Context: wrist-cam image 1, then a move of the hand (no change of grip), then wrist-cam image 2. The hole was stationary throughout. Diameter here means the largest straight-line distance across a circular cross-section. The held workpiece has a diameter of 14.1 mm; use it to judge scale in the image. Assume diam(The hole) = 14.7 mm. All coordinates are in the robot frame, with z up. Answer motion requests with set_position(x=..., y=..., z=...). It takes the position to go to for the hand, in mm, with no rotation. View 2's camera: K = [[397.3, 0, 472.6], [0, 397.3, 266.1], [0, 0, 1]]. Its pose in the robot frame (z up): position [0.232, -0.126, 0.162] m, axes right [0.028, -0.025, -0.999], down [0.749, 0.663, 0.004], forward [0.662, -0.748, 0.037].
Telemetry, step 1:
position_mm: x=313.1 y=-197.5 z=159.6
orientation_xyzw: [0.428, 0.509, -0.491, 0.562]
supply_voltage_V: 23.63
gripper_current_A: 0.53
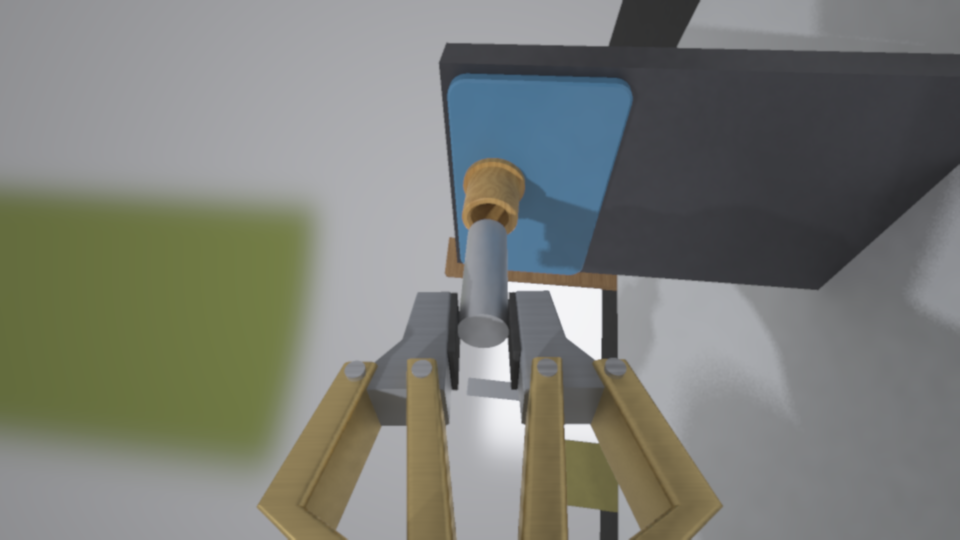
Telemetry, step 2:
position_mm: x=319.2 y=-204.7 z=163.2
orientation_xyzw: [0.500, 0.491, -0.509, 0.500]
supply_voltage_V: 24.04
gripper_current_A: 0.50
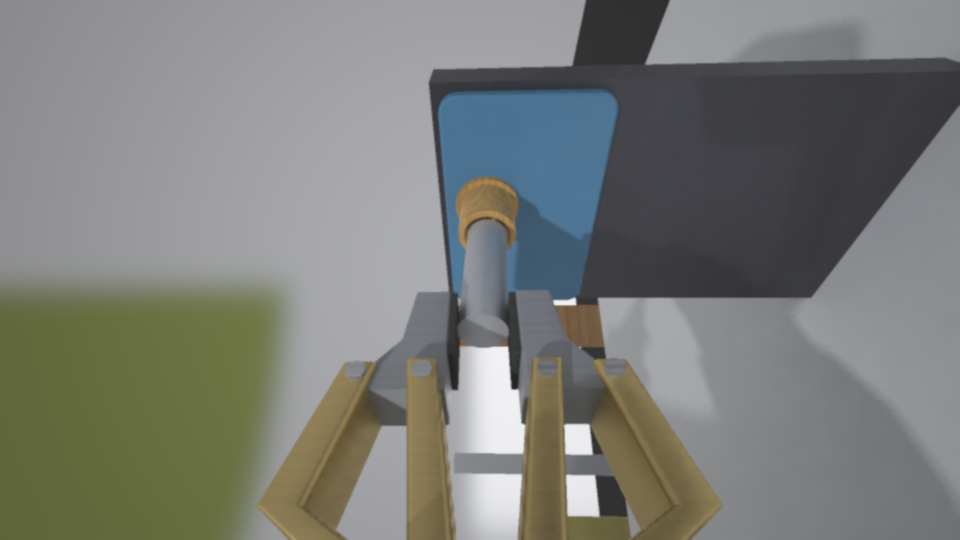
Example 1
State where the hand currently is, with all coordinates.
x=319.2 y=-204.7 z=163.2

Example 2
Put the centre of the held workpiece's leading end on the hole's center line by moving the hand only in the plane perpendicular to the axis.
set_position(x=320.1, y=-204.7, z=163.3)

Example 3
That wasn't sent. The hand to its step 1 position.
set_position(x=313.1, y=-197.5, z=159.6)

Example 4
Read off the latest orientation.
[0.500, 0.491, -0.509, 0.500]
